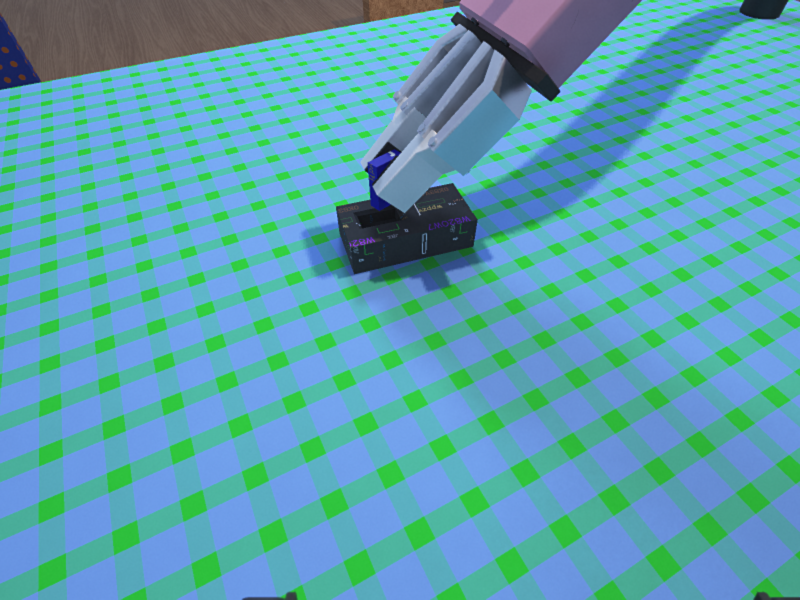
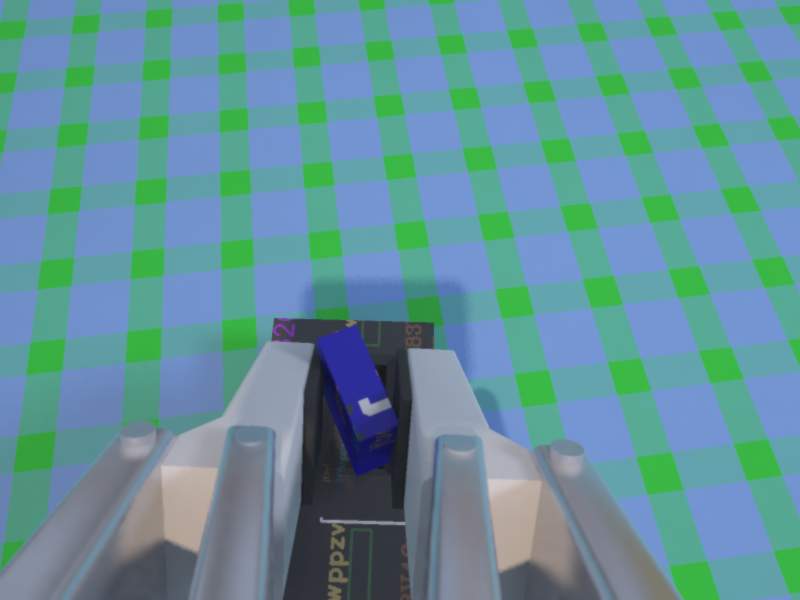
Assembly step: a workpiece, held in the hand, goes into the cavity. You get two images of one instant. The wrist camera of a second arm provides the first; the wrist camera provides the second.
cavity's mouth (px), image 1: (379, 215)
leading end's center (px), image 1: (387, 201)
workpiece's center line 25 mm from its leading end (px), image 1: (386, 164)
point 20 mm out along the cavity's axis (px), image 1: (377, 189)
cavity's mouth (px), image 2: (358, 411)
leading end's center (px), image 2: (355, 425)
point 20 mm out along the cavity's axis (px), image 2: (355, 382)
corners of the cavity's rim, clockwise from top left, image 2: (335, 360), (386, 361), (383, 466), (328, 465)
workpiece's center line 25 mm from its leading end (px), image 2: (357, 387)
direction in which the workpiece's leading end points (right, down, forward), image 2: [-0.07, 0.46, 0.89]
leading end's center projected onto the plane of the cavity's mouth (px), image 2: (357, 436)
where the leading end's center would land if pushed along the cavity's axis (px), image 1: (388, 214)
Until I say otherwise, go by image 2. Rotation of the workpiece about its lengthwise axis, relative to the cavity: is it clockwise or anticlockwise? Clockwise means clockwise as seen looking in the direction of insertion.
anticlockwise
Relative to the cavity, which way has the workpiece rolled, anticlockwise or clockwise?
anticlockwise
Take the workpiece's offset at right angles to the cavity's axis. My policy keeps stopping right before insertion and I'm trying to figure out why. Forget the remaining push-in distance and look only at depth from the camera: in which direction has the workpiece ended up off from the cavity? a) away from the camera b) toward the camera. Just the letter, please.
b
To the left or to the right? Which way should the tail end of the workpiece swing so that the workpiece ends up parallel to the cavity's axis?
left
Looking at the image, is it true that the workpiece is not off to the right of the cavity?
Yes
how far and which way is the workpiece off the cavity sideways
1.1 mm left
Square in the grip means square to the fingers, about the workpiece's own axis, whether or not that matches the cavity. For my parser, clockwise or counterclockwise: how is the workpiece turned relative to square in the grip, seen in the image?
counterclockwise
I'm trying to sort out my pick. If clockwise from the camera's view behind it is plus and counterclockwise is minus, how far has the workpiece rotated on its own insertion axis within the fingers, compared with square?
-25°
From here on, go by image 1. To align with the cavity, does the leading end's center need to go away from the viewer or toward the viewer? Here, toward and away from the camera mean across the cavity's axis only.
toward
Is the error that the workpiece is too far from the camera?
Yes
